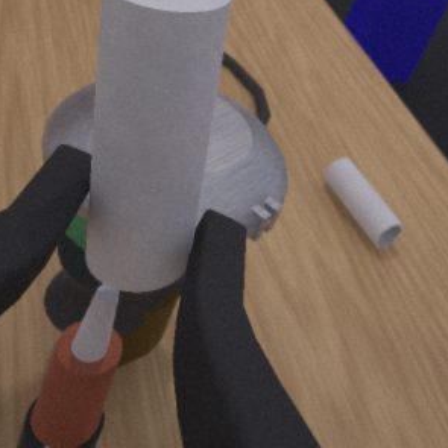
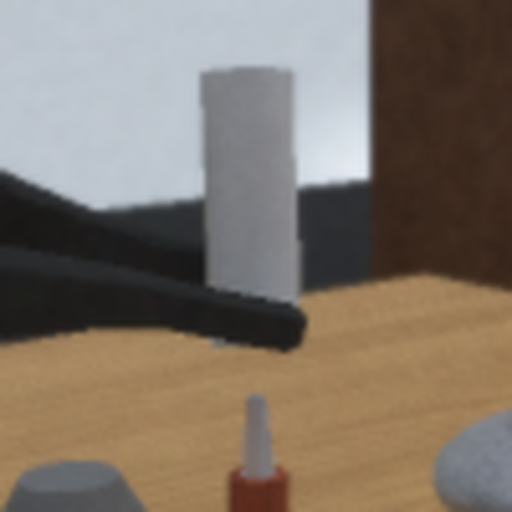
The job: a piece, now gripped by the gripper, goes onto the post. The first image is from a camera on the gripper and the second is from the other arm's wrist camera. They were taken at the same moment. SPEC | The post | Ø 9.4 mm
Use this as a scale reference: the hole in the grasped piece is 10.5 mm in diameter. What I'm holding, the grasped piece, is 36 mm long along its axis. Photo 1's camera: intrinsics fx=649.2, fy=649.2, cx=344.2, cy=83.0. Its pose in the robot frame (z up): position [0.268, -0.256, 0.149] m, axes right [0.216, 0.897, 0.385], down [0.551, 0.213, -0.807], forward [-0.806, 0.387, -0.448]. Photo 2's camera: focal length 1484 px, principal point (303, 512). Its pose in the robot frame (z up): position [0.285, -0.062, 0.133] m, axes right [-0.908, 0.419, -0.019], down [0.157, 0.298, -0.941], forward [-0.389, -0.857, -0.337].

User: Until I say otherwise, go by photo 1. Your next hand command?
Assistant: Tilt the piece's upper end 10 degrees right, pivoting on its bottom. Shift the piece 2.1 mm left. Then guide it straight on.
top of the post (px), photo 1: (108, 292)
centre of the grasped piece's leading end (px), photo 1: (139, 255)
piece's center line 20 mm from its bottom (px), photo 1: (154, 119)
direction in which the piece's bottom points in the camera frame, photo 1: [-0.22, 0.86, 0.45]
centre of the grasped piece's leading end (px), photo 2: (256, 345)
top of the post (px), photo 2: (256, 397)
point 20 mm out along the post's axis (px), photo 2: (251, 253)
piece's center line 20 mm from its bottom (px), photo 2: (250, 194)
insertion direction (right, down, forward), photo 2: [0.02, 0.94, 0.34]
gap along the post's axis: 7.9 mm
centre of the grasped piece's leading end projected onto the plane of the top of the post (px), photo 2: (257, 401)
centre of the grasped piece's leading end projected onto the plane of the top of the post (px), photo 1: (124, 297)
